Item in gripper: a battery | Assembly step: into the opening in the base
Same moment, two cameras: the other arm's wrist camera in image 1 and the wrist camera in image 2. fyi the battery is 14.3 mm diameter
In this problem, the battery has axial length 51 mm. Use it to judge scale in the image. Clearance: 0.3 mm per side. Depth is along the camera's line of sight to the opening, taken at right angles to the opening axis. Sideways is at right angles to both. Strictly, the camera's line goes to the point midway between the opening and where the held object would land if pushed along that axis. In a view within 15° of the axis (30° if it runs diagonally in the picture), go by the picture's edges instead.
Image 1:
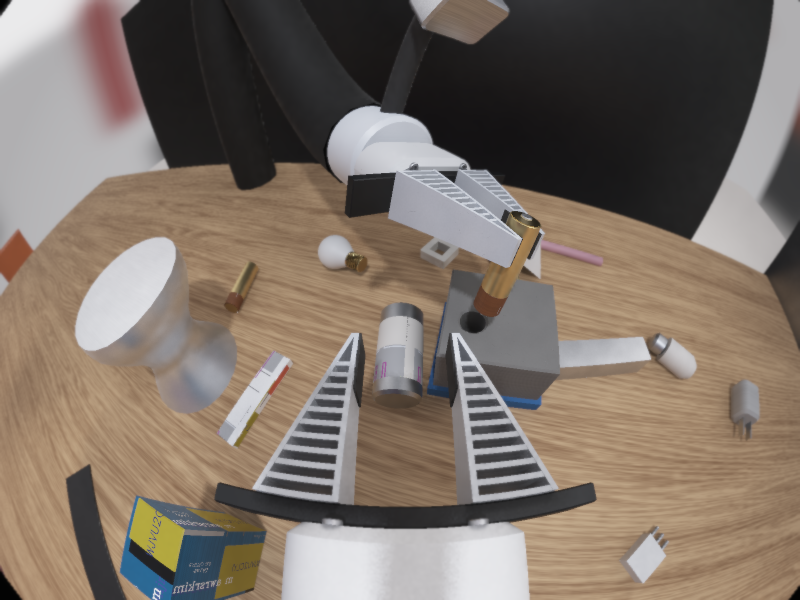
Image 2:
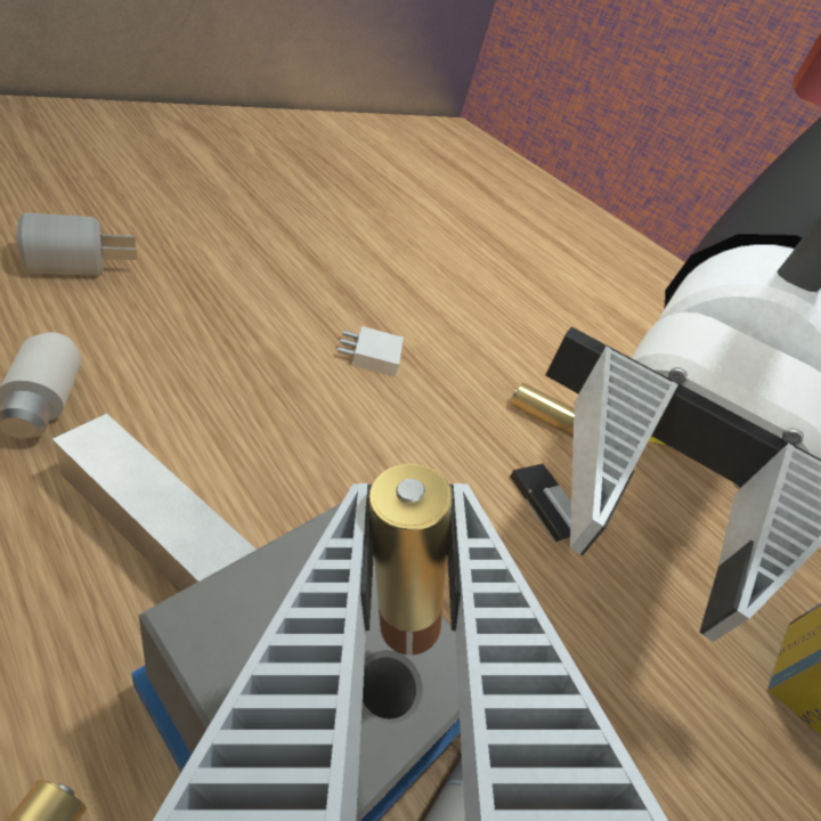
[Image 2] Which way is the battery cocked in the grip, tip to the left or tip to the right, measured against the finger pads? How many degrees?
0 degrees

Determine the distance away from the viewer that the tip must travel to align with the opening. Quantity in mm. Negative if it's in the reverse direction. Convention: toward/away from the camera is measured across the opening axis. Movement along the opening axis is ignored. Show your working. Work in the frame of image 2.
Image 2: tip at (410, 625), opening at (389, 685)
Image 1: tip at (486, 307), opening at (473, 320)
Let g be the gap along the axis, d the offset away from image 2's camera, and s the offset to the right in image 2
s ≈ -3.0 mm
In image 2 it looks 13.1 mm out along the axis: 0.41 g + 0.91 d + 0.02 s = 13.1
In image 1 it looks 8.1 mm out along the axis: 0.59 g - 0.74 d - 0.31 s = 8.1
Solving: g = 19.4 mm, d = 5.7 mm
Answer: -5.7

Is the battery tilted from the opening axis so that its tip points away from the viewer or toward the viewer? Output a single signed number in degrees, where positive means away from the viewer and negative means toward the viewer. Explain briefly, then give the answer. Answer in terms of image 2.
Tip at (410, 625)
50 mm back along its center line: (410, 493)
If it were straight, that would be at (485, 497)
The difference has a component of 30.3 px toward the viewer
At about 4.31 px/mm, that's 30.3 / 4.31 = 7.0 mm
Its back end leans asin(7.0 / 50) = 8° that way, so its tip points away from the viewer
Answer: 8
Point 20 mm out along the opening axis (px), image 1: (478, 297)
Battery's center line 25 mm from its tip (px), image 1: (505, 267)
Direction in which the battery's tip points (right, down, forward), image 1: [-0.18, 0.75, 0.64]
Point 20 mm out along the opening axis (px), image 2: (410, 651)
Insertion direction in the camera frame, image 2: [-0.26, 0.70, 0.66]
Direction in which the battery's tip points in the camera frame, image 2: [0.00, 0.72, 0.69]
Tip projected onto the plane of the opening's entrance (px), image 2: (390, 658)
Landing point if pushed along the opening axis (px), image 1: (480, 328)

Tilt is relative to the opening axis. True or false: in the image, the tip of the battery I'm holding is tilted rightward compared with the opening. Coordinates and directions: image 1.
False

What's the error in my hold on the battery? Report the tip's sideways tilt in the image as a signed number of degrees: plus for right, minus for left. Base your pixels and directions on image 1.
-8°
